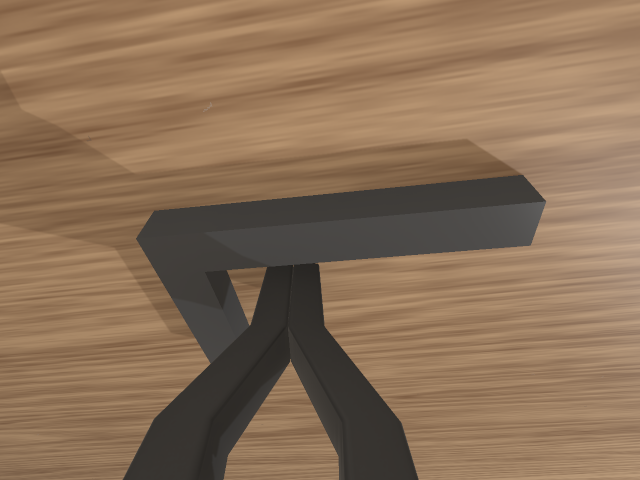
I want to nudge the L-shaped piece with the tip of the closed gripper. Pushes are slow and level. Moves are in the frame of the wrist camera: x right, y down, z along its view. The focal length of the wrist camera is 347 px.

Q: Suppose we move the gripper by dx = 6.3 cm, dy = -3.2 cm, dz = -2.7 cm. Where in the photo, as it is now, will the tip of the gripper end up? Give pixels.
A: (502, 188)

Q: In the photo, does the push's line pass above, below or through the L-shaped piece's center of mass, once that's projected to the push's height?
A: Below it

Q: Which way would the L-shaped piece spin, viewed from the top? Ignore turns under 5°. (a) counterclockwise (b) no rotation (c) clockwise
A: a

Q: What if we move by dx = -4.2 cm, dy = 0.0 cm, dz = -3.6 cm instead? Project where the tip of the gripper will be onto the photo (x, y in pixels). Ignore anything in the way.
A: (127, 301)
